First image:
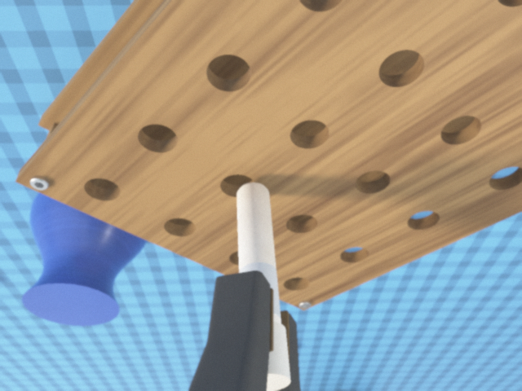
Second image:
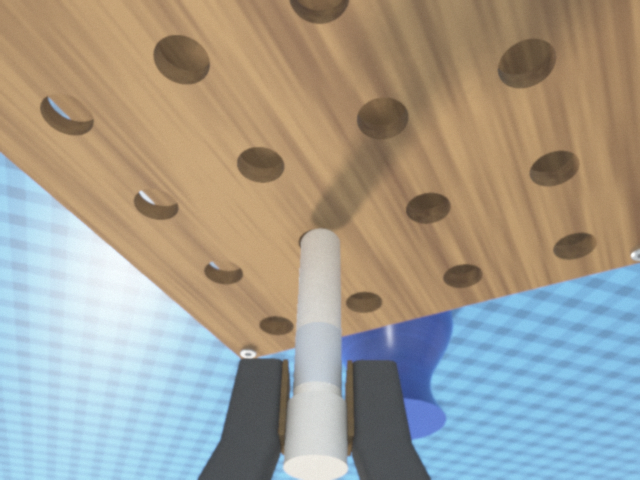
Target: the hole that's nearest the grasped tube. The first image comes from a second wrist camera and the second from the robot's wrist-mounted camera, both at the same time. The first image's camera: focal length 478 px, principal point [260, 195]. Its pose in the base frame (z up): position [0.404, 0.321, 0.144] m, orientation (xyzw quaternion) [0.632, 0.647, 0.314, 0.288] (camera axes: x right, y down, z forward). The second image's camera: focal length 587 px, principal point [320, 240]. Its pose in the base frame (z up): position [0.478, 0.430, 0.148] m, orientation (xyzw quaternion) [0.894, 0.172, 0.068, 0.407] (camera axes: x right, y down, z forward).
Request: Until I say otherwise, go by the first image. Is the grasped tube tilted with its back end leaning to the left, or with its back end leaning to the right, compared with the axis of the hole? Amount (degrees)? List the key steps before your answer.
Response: Tip at [252, 192]
20 mm back along its center line: [256, 245]
If it were straight, that would be at [253, 246]
The difference has a component of 2.4 px to the right
At about 3.54 px/mm, that's 2.4 / 3.54 = 0.7 mm
Its back end leans asin(0.7 / 20) = 2° that way, so its tip points to the left
Answer: Right, 2°
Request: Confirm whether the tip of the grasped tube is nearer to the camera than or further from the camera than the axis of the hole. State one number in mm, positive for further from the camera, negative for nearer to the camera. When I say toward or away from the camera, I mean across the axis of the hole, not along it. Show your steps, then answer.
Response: The first image: tip at [252, 192], hole at [237, 186]
The second image: tip at [320, 241], hole at [319, 242]
Let g be the gap along the axis, d the offset away from the first image's camera, and s the offset to the right in the first image
s ≈ 4.7 mm
In the first image it looks 1.8 mm out along the axis: 0.76 g + 0.65 d - 0.01 s = 1.8
In the second image it looks 0.4 mm across the axis (right is positive): 0.94 d + 0.34 s = 0.4
Solving: g = 3.5 mm, d = -1.3 mm
Answer: -1.3
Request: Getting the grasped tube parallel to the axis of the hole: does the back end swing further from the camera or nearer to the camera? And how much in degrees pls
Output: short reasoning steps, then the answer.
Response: If it were straight, the grasped tube would be seen about 50° from end-on
It's seen about 49° from end-on
Its back end leans 50 - 49 = 1° nearer to the camera, so its tip points further from the camera
Answer: Further, 1°
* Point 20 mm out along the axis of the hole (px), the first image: [237, 238]
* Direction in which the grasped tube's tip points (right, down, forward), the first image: [-0.06, -0.76, 0.64]
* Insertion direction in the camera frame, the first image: [-0.02, -0.77, 0.64]
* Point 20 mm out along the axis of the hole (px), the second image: [317, 305]
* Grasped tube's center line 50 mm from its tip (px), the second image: [316, 426]
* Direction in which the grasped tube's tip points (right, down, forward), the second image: [0.02, -0.73, 0.69]
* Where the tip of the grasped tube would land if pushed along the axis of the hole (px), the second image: [321, 230]
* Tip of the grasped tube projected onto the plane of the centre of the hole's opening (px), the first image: [252, 183]
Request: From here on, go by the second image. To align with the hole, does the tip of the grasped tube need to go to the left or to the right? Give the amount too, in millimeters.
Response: Left, 0.4 mm
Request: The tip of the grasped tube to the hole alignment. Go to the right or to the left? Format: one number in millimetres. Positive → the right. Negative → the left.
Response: -0.4
